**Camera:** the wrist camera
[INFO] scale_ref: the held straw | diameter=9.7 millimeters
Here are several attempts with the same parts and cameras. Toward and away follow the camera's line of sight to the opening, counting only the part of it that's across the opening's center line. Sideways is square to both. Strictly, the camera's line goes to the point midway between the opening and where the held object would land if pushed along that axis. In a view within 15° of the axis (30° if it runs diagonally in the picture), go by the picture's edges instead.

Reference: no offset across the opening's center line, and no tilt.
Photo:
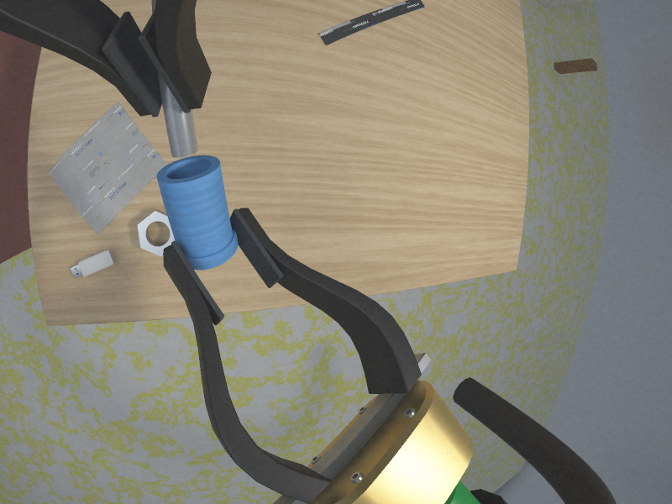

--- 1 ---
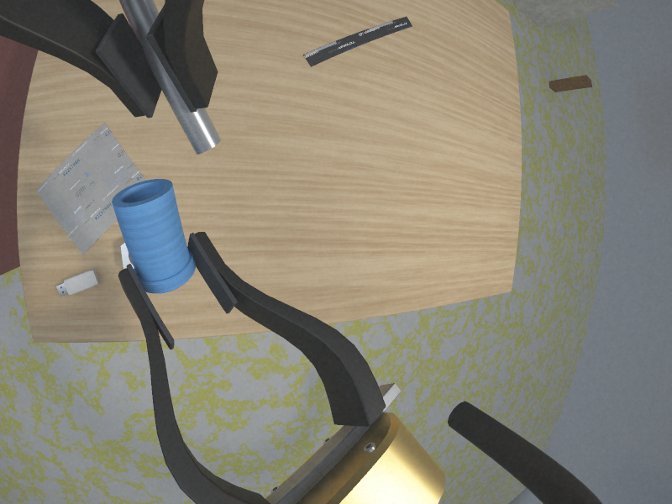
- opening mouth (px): [141, 191]
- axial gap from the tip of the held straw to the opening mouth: 12 mm

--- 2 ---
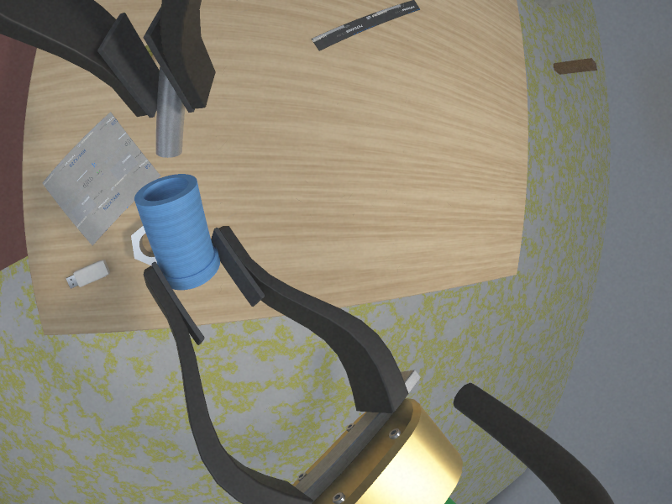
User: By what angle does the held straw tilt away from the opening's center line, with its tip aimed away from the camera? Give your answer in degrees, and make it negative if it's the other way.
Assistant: 9
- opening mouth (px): [165, 188]
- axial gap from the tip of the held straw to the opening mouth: 11 mm

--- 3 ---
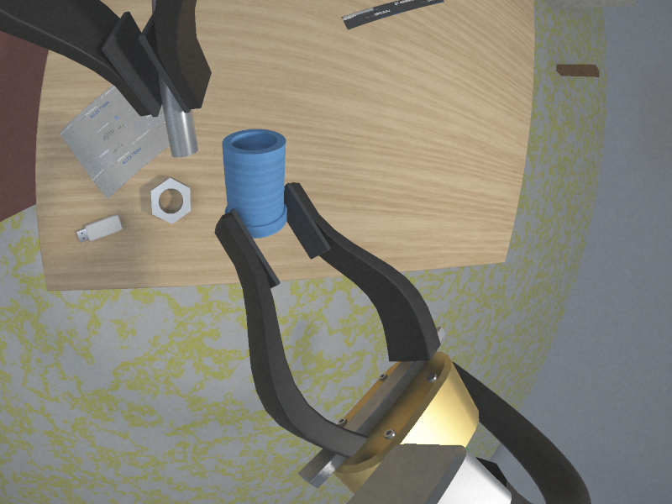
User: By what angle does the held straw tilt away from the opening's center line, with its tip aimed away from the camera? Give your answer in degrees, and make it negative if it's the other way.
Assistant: -5
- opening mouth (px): [254, 140]
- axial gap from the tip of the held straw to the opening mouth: 1 mm

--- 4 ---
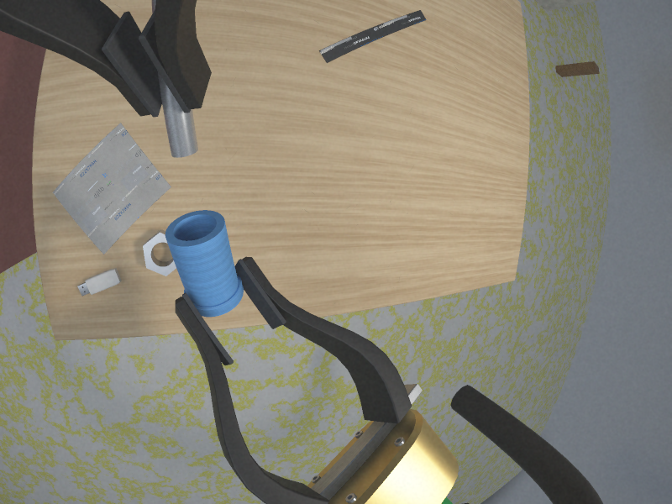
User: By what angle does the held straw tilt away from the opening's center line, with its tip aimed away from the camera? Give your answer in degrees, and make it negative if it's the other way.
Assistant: 0
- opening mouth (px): [194, 226]
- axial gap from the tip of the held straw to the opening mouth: 28 mm

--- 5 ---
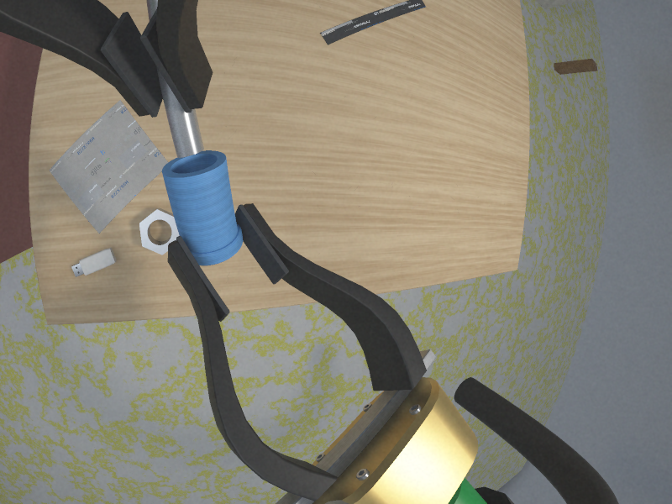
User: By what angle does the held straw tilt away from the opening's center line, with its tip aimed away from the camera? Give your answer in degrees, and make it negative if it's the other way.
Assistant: -7
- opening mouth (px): [193, 162]
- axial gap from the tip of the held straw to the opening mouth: 5 mm

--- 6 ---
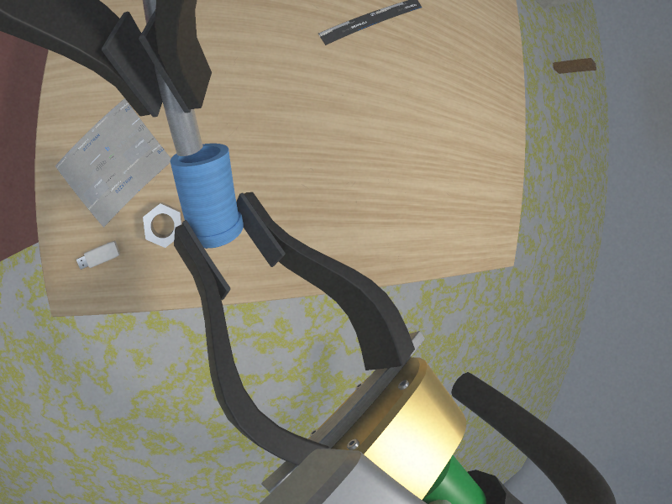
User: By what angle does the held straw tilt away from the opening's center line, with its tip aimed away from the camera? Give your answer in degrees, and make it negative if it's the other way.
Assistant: 5
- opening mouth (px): [199, 153]
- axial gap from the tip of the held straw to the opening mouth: 6 mm
